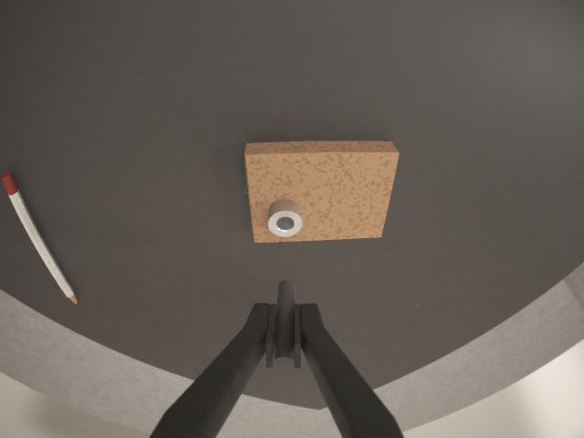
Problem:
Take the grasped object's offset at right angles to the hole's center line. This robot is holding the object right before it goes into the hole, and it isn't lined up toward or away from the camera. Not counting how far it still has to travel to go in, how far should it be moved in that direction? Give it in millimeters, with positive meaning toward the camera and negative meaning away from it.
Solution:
+13.2 mm
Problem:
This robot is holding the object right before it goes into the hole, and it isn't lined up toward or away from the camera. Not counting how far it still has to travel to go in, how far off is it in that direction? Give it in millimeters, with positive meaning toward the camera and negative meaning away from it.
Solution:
-13.2 mm
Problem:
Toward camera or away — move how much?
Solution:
13.2 mm toward the camera.
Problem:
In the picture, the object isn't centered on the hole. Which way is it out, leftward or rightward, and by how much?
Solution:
Leftward, 0.9 mm
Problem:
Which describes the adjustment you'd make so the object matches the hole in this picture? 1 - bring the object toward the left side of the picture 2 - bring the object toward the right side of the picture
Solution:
2
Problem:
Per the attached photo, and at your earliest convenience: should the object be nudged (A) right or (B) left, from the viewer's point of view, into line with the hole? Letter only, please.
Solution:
A
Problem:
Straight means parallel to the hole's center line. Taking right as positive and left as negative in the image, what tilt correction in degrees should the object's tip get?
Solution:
-4°
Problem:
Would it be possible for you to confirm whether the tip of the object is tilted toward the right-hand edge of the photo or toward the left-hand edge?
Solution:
It is tilted toward the right-hand edge.
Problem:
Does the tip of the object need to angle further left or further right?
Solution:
Further left
